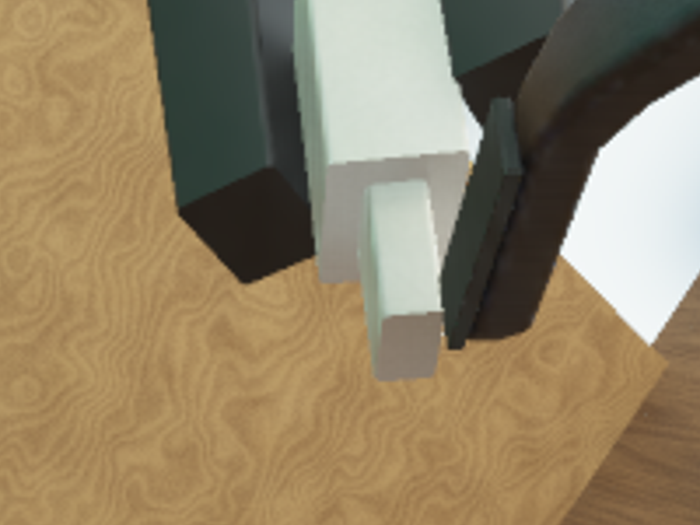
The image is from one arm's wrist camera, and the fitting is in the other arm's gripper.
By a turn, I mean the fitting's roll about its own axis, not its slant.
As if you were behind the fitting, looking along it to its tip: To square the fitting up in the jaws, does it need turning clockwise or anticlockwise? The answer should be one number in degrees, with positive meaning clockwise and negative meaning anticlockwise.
+28

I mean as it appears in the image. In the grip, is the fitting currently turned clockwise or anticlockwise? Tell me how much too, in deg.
28° clockwise

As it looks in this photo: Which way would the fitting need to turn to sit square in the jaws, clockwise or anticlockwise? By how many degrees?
28° anticlockwise

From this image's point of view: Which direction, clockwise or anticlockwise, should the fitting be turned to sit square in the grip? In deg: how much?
28° anticlockwise
